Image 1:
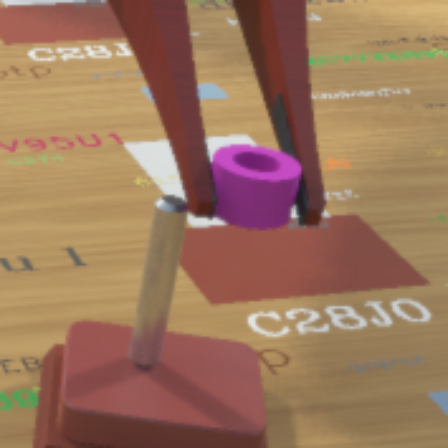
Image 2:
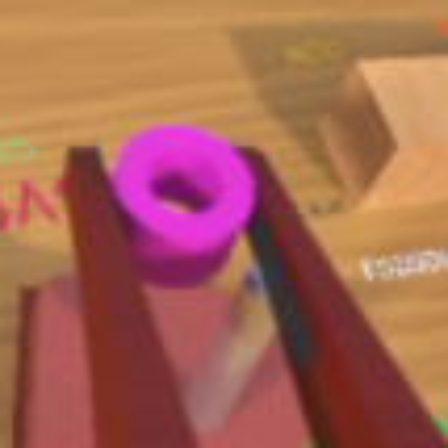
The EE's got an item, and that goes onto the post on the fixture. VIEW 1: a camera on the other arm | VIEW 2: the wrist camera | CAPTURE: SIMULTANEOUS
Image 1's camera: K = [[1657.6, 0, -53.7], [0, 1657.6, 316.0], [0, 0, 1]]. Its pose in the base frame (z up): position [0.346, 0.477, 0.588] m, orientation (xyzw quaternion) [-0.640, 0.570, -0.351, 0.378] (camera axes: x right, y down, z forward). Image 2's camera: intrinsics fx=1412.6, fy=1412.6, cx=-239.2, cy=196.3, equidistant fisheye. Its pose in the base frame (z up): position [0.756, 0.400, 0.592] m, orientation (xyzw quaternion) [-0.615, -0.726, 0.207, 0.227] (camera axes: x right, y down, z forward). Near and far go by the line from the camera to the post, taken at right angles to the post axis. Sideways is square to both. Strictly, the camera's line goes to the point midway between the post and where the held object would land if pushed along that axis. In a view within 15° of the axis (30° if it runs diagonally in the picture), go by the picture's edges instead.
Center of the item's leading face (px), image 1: [246, 211]
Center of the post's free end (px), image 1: [173, 200]
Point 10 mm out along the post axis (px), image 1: [181, 154]
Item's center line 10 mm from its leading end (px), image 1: [256, 165]
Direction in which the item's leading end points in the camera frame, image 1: [-0.10, 0.87, 0.48]
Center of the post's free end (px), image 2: [273, 275]
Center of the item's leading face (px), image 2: [166, 232]
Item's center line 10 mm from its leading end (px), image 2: [183, 184]
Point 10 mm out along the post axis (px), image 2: [296, 230]
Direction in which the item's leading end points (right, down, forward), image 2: [0.01, 0.59, 0.80]
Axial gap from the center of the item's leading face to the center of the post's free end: 1 mm
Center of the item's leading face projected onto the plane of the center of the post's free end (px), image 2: [163, 239]
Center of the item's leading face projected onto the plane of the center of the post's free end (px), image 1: [245, 217]
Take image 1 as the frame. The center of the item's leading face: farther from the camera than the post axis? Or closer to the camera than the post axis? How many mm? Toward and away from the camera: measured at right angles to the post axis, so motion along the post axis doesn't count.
2 mm closer
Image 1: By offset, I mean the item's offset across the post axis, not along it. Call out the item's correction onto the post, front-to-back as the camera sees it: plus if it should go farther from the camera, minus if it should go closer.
+2 mm
